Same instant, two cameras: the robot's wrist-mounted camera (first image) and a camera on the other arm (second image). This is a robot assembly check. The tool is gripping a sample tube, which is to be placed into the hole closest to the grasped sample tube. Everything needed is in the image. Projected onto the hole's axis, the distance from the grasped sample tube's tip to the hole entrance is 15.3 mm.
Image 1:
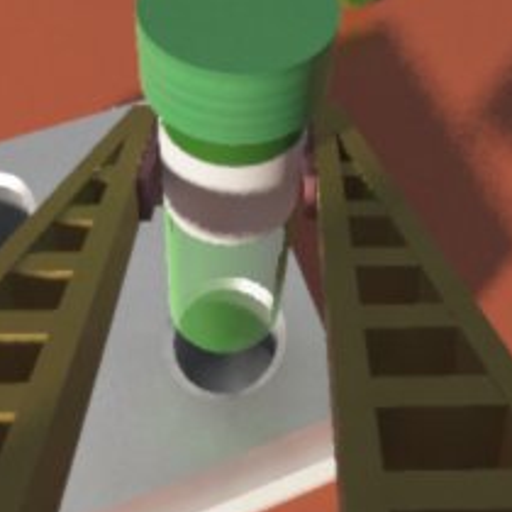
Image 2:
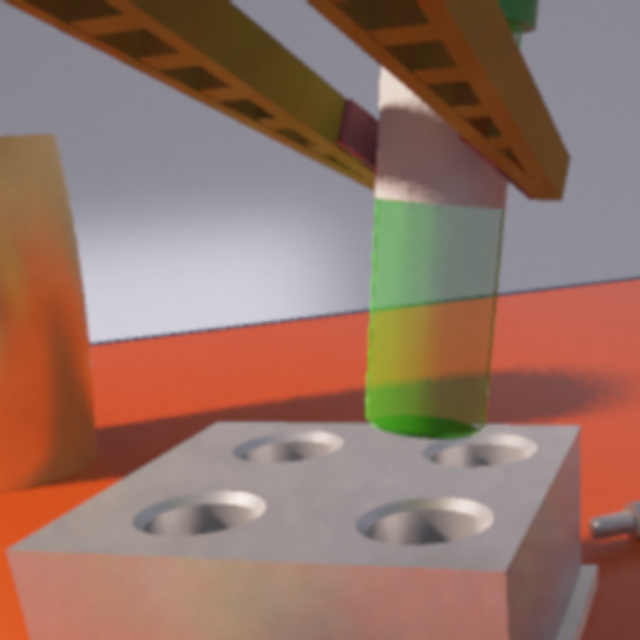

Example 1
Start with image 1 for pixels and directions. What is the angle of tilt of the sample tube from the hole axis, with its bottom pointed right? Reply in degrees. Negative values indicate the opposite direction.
-7
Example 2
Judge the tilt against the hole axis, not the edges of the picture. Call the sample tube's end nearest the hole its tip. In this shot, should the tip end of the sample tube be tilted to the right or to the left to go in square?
It should be tilted to the right.
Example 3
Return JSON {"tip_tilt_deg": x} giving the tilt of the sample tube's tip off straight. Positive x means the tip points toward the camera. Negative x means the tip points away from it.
{"tip_tilt_deg": 5}
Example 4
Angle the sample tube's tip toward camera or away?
away
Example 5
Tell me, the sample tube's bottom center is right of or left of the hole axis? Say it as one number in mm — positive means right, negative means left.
1.3
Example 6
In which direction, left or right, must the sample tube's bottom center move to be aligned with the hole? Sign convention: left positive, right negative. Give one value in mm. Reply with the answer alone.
1.3
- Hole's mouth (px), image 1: [225, 335]
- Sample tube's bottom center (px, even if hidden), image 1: [225, 301]
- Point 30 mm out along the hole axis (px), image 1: [210, 265]
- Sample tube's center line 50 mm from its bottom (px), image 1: [235, 96]
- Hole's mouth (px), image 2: [424, 520]
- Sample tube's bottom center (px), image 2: [425, 426]
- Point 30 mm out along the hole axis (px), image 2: [410, 329]
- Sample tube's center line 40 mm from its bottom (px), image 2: [445, 140]
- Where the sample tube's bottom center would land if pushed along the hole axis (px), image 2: [431, 520]
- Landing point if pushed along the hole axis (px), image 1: [231, 334]
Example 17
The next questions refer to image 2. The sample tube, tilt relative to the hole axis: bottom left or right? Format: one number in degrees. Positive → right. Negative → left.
-8
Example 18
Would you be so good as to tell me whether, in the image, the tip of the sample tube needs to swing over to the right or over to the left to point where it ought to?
It needs to swing 8° over to the right.
